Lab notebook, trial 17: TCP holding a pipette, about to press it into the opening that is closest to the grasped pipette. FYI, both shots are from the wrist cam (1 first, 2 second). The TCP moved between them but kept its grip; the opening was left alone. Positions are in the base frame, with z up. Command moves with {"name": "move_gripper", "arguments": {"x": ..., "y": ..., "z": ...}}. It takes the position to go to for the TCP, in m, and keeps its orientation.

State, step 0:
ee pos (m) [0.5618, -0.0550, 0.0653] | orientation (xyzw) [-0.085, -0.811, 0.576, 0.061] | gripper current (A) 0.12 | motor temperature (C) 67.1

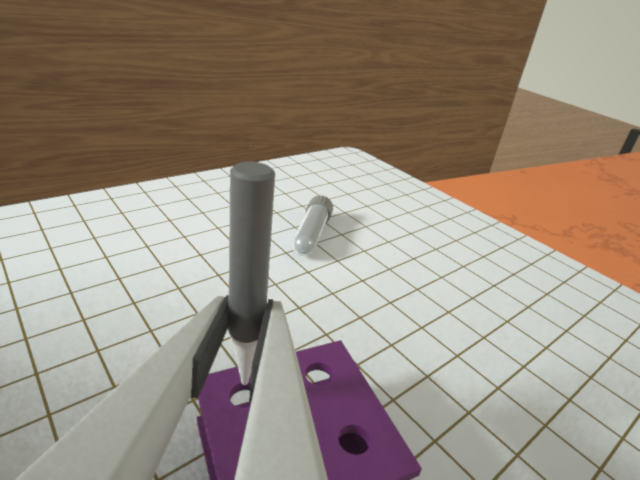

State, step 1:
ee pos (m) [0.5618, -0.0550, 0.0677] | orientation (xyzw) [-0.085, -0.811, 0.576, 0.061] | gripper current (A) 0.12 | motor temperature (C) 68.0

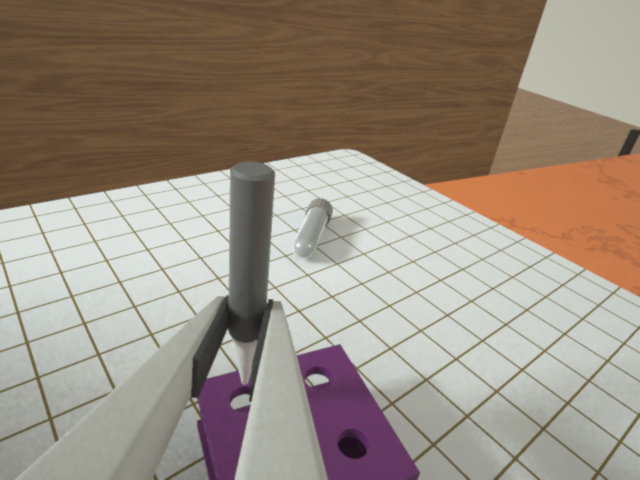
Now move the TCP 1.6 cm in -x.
{"name": "move_gripper", "arguments": {"x": 0.5458, "y": -0.0550, "z": 0.0677}}
